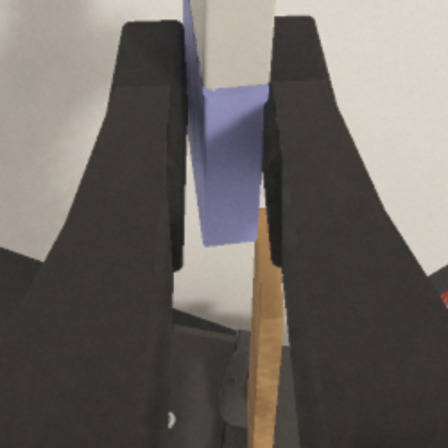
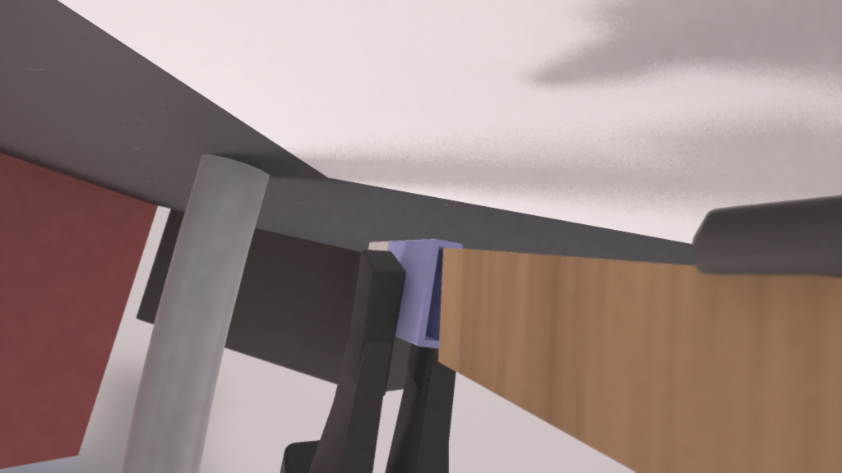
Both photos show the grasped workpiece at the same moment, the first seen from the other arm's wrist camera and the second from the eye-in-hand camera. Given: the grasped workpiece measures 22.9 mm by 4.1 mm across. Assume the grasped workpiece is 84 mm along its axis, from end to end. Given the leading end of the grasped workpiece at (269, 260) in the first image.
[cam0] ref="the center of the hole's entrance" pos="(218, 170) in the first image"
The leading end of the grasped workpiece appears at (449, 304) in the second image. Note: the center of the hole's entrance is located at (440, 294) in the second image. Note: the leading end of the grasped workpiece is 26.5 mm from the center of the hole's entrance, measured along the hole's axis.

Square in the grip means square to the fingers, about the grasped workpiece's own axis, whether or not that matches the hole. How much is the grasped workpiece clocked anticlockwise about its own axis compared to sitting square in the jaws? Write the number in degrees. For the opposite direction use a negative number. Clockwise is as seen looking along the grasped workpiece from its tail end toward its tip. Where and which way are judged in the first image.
-9

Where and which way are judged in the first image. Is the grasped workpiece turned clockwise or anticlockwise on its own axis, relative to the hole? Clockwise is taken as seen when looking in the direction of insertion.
anticlockwise

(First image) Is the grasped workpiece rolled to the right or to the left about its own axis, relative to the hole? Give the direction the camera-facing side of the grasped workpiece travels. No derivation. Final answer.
left
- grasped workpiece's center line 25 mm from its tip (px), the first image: (265, 330)

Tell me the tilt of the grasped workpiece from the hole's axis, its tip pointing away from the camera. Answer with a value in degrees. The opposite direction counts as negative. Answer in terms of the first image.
2

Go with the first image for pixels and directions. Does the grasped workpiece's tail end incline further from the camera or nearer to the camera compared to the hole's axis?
nearer
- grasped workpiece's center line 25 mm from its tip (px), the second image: (511, 323)
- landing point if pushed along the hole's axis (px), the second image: (404, 295)
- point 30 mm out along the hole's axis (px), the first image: (216, 268)

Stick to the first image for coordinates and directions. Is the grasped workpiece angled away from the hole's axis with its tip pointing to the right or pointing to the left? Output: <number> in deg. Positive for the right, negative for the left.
-1
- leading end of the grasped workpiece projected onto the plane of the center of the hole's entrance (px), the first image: (278, 172)
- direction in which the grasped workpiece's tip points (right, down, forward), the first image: [0.01, -0.74, -0.68]

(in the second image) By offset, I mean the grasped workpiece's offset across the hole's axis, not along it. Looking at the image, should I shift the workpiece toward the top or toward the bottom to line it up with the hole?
Shift it toward the top of the image.

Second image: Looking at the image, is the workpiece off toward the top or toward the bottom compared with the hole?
It's off toward the bottom of the image.

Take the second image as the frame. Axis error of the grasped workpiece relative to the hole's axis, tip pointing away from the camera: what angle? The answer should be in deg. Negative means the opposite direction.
1

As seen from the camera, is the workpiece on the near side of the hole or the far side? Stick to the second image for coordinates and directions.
near

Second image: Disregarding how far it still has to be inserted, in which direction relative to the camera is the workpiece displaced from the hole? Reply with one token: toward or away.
toward
